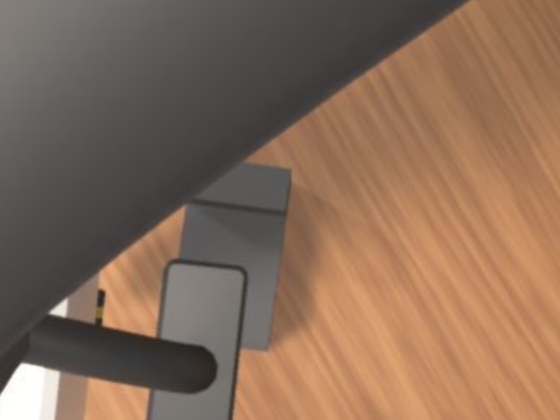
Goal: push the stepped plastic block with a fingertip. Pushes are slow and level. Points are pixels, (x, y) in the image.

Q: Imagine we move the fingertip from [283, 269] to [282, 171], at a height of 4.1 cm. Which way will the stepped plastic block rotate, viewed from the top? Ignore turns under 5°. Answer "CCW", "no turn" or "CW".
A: CCW

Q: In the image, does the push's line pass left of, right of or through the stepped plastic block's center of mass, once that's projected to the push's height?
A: Right of it

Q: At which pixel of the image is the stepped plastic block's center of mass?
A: [232, 235]

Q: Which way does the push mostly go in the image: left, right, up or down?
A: up
